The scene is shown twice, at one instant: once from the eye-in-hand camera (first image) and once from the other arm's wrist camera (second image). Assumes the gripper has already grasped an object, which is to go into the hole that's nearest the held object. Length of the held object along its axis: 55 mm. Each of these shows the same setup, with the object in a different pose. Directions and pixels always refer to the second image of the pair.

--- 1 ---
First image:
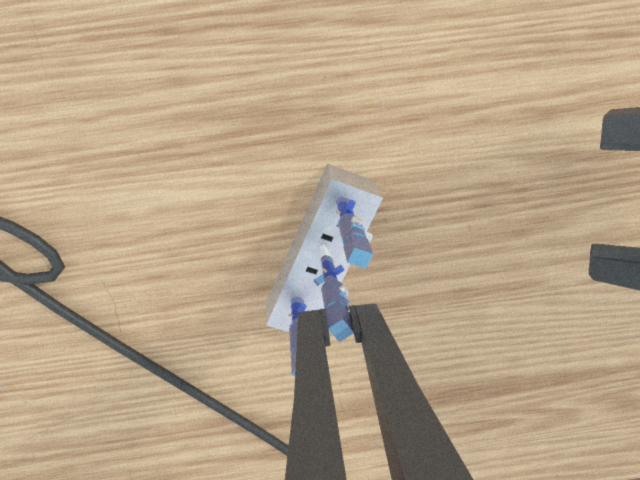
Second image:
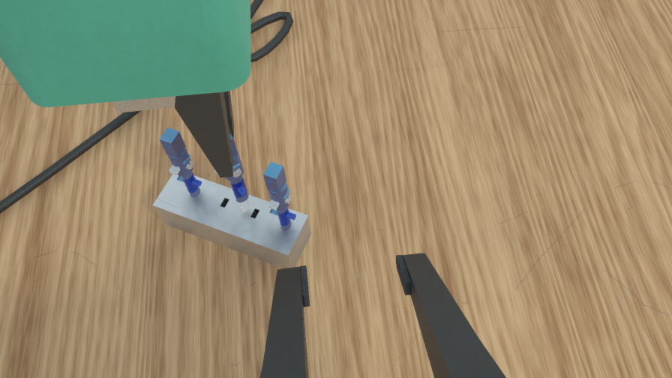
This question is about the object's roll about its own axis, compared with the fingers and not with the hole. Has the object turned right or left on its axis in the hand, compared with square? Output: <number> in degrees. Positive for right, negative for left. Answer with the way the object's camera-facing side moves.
+30

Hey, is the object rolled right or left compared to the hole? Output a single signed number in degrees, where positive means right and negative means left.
-33
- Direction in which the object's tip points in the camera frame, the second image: [0.04, 0.52, 0.85]

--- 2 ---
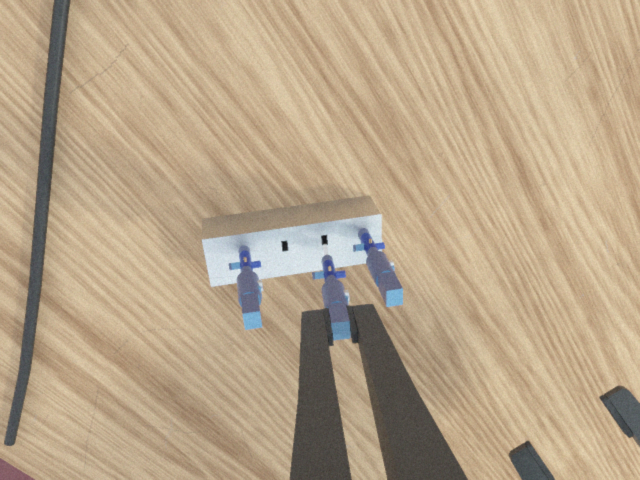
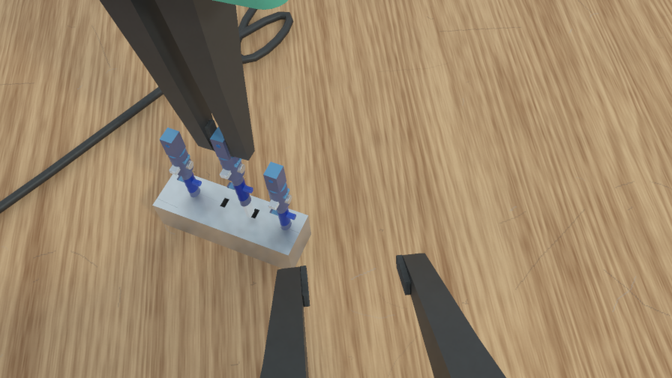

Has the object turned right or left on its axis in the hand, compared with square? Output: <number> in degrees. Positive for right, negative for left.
0

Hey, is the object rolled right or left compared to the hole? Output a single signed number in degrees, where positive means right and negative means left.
0
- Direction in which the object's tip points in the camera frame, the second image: [0.10, 0.59, 0.80]

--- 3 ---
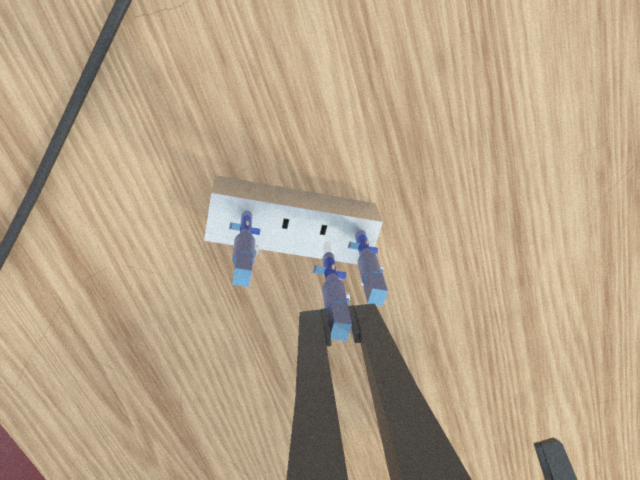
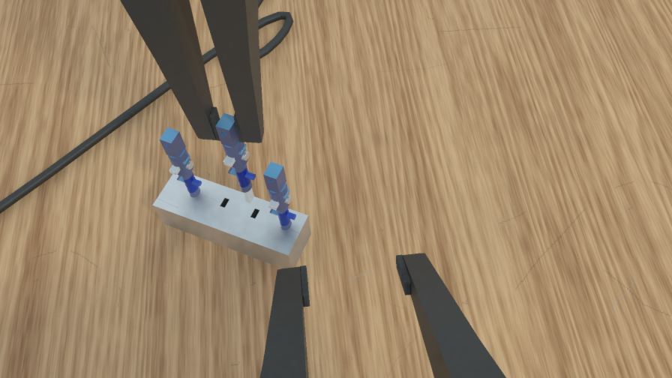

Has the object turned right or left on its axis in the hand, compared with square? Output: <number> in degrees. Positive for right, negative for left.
-17

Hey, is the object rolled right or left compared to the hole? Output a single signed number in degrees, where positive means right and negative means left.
0
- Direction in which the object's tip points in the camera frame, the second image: [0.04, 0.53, 0.85]

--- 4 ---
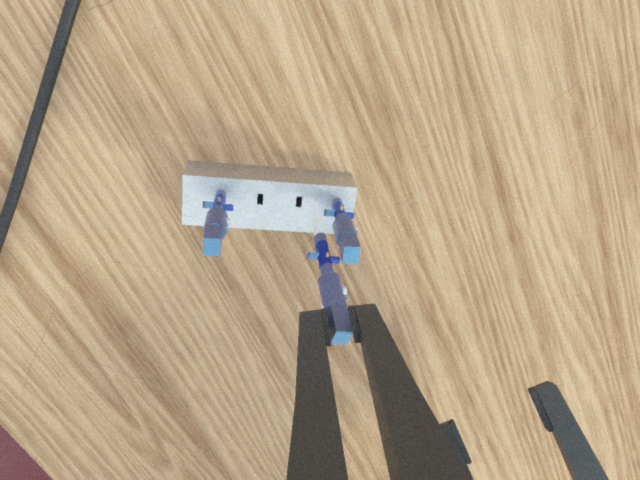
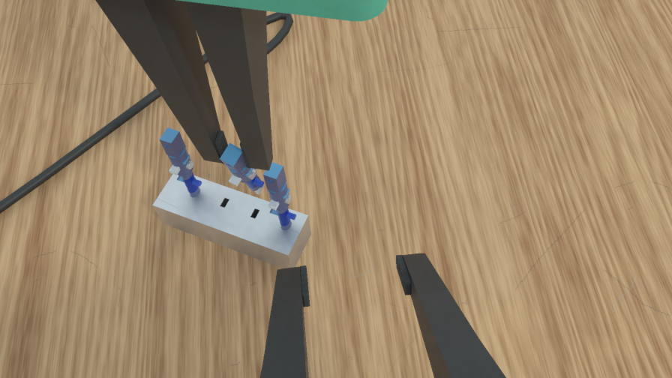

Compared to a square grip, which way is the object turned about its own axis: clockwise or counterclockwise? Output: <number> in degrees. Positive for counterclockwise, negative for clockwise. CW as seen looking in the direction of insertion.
-19

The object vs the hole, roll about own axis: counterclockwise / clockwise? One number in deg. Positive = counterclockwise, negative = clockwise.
-8
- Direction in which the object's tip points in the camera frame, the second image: [0.06, 0.22, 0.97]
